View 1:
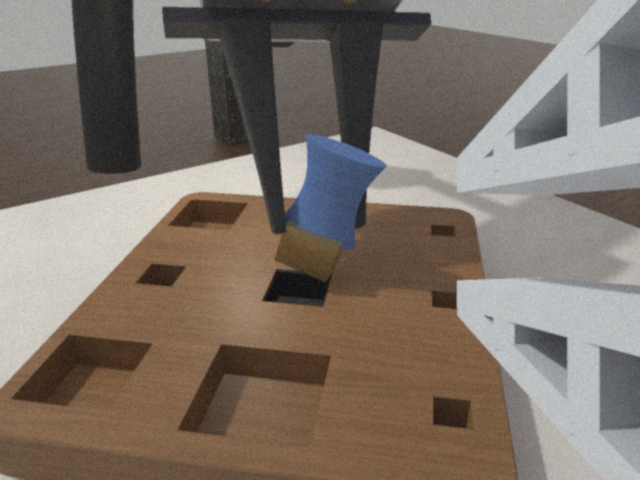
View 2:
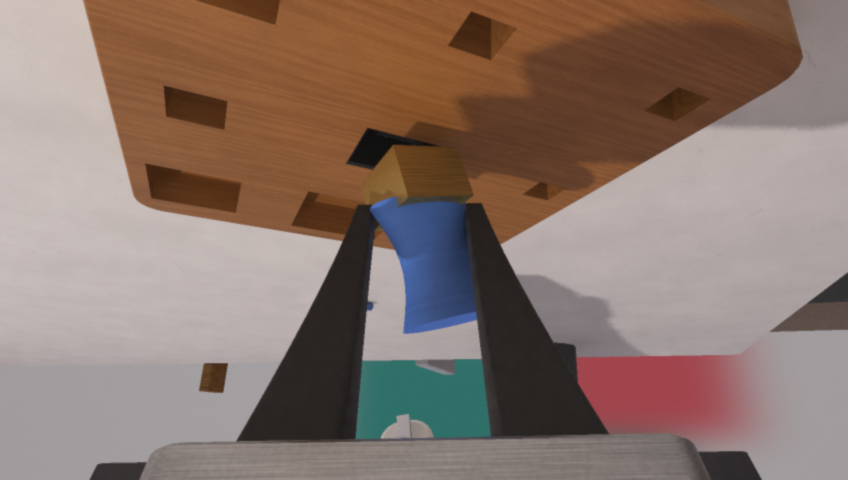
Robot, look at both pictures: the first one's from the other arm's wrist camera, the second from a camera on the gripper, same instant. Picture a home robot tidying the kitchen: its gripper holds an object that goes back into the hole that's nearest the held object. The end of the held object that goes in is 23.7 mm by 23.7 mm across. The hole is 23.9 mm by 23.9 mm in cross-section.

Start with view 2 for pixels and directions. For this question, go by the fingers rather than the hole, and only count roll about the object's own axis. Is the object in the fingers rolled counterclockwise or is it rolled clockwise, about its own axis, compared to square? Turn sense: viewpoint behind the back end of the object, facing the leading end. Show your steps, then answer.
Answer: Across its leading end, its midline runs from (377, 164) to (436, 165)
Square in the fingers, that would run from (373, 173) to (441, 156)
So it's rolled about 30° clockwise
Answer: clockwise
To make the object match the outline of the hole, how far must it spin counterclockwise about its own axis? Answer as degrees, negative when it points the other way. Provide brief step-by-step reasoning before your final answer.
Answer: Across its leading end, its midline runs from (377, 164) to (436, 165)
Matched to the hole, that would run from (375, 166) to (438, 163)
So it's rolled about 7° clockwise
Answer: 7
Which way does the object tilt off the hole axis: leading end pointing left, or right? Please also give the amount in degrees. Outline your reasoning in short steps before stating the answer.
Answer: Leading end at (408, 164)
50 mm back along its center line: (453, 314)
If it were straight, that would be at (400, 320)
The difference has a component of 52.8 px right
At about 3.46 px/mm, that's 52.8 / 3.46 = 15.3 mm
Its back end leans asin(15.3 / 50) = 18° that way, so its leading end points left
Answer: 18° left
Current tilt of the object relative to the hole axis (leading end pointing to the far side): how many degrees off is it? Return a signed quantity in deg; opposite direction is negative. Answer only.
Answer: -1
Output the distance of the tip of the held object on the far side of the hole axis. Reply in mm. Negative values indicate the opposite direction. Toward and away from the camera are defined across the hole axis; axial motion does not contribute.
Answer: -8.1
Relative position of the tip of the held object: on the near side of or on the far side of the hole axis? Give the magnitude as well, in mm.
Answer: 8.1 mm to the near side
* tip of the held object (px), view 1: (307, 260)
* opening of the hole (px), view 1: (298, 286)
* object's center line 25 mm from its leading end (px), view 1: (325, 210)
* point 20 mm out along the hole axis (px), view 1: (297, 245)
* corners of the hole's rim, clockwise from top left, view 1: (277, 269), (330, 274), (321, 305), (264, 300)
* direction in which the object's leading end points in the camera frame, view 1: [-0.30, 0.85, 0.43]
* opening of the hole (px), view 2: (392, 155)
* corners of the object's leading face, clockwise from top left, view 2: (393, 144), (454, 147), (420, 181), (362, 182)
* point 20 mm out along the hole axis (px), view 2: (389, 209)
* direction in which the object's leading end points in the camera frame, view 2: [-0.27, -0.92, 0.29]
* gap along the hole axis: 7.6 mm
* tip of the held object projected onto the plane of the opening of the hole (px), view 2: (409, 144)
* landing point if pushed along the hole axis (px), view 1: (308, 275)
